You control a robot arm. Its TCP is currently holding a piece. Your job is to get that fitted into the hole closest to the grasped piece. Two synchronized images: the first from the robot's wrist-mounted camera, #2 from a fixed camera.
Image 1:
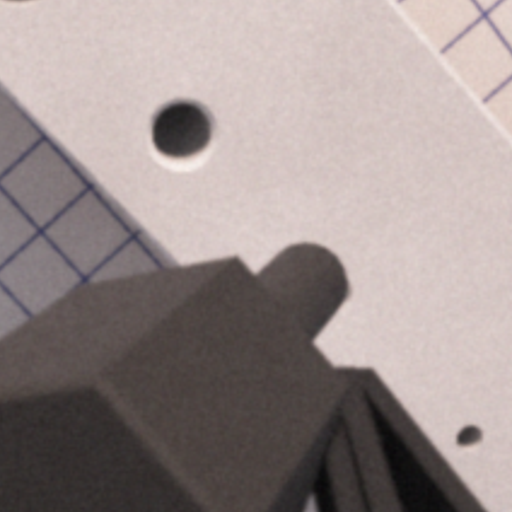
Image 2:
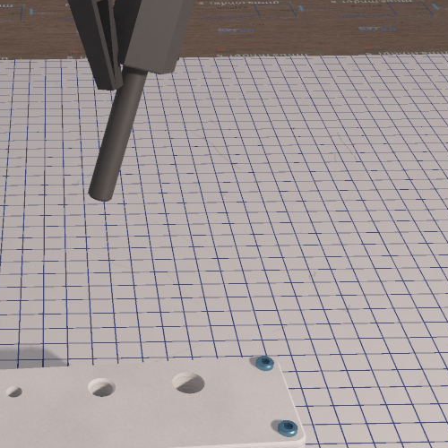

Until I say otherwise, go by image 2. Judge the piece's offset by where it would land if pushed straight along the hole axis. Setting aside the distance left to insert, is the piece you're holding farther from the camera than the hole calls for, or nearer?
Nearer

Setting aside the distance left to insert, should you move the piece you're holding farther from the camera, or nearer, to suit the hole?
Farther

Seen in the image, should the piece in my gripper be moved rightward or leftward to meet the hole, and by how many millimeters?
Rightward, 1.4 mm

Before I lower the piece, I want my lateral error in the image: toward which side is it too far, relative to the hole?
The left.

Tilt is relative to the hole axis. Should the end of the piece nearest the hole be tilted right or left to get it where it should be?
right

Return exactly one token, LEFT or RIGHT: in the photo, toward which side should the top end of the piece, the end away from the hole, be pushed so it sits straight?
LEFT

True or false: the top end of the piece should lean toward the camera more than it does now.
True

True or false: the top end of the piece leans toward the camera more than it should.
False

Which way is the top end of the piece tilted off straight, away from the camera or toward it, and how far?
Away from the camera, 15 degrees
